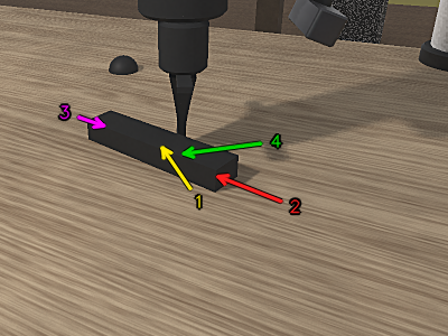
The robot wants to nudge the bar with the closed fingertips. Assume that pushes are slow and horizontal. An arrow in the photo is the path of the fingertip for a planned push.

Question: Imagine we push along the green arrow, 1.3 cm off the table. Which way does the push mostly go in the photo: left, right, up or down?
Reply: left

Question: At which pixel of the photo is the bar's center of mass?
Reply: [156, 146]

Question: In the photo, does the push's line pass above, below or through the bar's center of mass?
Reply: Below it

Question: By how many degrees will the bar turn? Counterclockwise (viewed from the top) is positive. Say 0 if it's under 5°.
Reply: -18
